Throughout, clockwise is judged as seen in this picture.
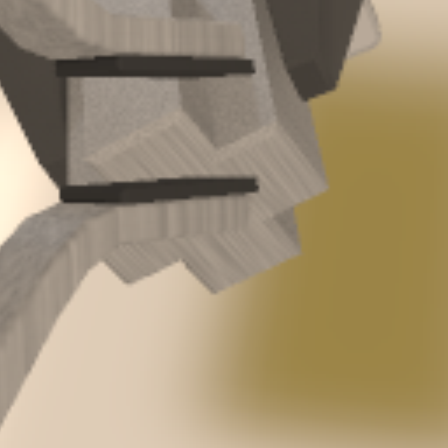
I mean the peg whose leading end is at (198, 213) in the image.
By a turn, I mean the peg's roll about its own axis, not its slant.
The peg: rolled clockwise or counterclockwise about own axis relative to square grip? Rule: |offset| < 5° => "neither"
counterclockwise
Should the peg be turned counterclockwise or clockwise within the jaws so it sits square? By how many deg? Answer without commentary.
clockwise, 7°
